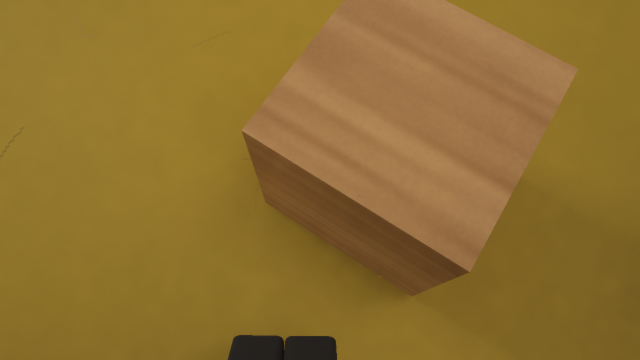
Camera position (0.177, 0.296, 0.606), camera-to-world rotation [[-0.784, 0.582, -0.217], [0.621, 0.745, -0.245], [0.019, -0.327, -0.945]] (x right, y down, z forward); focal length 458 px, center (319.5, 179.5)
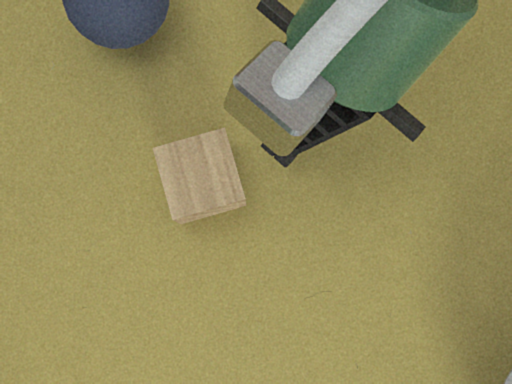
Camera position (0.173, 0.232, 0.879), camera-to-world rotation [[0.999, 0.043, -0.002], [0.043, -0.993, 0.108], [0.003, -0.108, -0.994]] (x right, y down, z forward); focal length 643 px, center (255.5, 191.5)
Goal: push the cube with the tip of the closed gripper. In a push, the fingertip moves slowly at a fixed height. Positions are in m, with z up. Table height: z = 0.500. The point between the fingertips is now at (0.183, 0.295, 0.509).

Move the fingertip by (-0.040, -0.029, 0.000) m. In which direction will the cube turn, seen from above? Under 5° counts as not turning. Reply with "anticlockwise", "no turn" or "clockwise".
clockwise

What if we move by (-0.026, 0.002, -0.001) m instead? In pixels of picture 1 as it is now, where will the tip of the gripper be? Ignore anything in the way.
(391, 280)
